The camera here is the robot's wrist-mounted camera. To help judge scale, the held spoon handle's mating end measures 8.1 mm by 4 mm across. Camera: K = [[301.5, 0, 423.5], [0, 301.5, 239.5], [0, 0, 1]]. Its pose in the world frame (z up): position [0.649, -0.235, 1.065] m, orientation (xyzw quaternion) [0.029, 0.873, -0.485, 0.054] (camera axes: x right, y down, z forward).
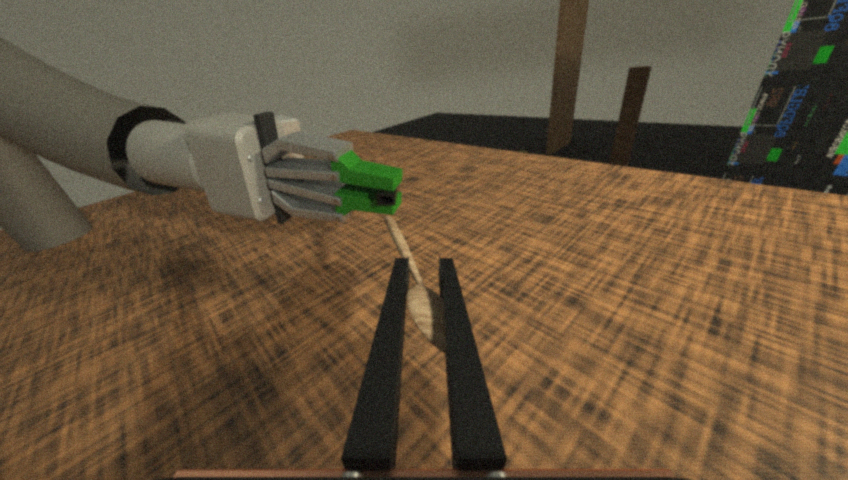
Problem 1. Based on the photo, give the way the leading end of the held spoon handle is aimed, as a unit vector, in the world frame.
[0.31, -0.95, 0.07]

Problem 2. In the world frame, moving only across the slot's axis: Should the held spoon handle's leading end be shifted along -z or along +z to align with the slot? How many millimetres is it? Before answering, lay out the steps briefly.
Move right ≈ -4.3 mm, along [-0.93, 0.00, -0.38]
Move farther from the camera ≈ -6.3 mm, along [0.38, -0.01, -0.93]
z: -4.3 × -0.38 + -6.3 × -0.93 = 7.5 mm
Answer: +z, 7.5 mm

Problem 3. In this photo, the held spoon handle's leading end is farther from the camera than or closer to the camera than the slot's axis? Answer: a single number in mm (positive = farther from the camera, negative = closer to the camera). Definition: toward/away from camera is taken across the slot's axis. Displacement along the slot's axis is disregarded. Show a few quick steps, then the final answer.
Leading end at [388, 217], slot at [385, 199]
Gap along the axis ≈ 13.4 mm
Pushed straight in, it lands at [390, 209]
Its miss has a component of 8.0 px farther from the camera
Scale that way ≈ 1.25 px/mm
Offset = 8.0 / 1.25 = 6.4 mm
Answer: 6.4

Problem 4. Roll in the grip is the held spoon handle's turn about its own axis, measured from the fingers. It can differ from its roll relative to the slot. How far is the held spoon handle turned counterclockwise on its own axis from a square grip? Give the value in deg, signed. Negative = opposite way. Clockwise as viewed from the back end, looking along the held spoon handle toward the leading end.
-32

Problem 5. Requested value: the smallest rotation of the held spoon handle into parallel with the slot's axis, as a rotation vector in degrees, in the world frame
[4, 0, -18]

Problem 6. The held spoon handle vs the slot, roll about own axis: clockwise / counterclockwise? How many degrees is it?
Clockwise, 30°

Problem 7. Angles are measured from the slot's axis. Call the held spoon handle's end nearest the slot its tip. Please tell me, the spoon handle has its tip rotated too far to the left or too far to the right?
Too far to the left.
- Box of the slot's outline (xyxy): [379, 196, 392, 203]
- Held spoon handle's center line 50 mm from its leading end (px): [408, 260]
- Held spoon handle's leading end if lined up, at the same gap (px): [383, 208]
